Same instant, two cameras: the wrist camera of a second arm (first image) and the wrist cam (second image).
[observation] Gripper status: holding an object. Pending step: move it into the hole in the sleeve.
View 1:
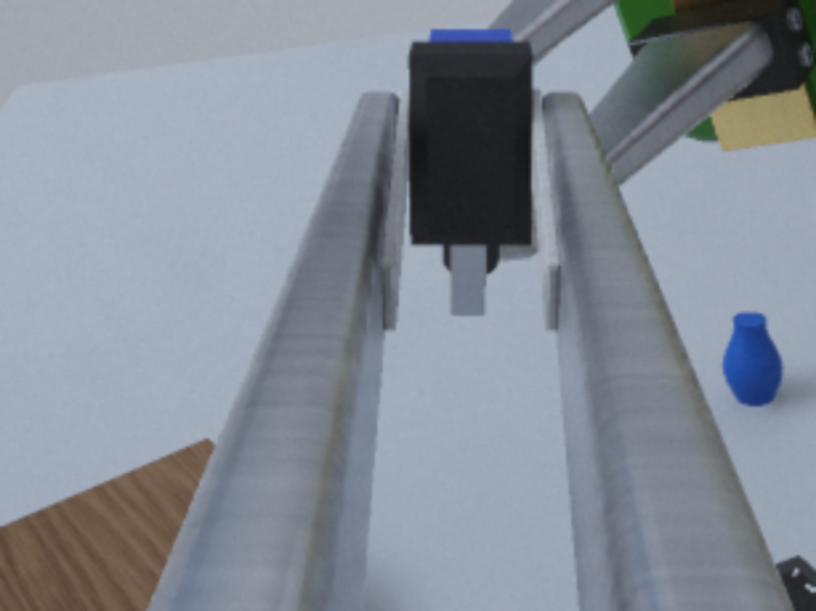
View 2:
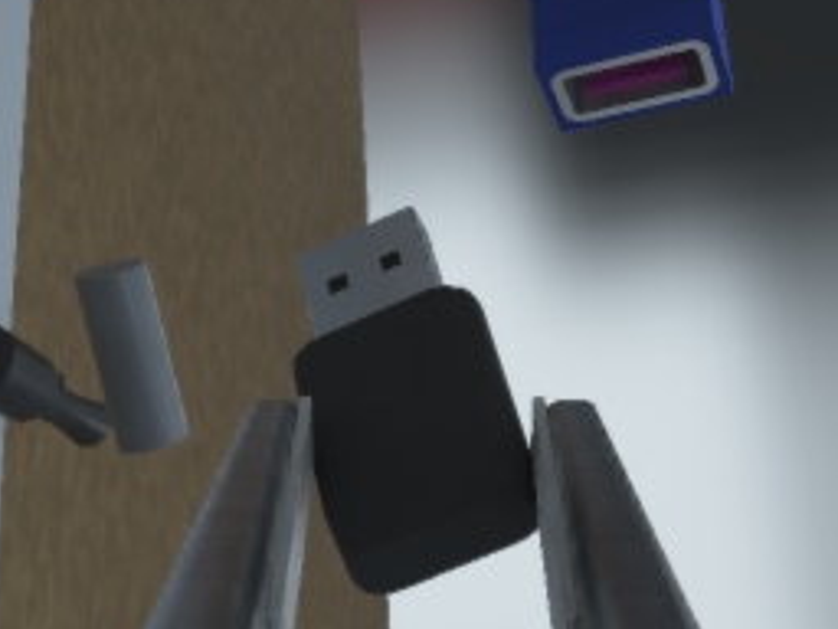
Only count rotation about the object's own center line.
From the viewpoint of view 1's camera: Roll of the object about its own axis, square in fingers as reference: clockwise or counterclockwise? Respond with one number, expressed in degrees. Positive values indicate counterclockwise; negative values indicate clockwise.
-22

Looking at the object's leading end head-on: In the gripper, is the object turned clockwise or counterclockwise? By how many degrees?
22° clockwise

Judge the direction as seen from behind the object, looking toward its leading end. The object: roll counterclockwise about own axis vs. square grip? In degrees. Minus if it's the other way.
22

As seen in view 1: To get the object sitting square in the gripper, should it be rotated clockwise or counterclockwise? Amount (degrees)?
22° counterclockwise
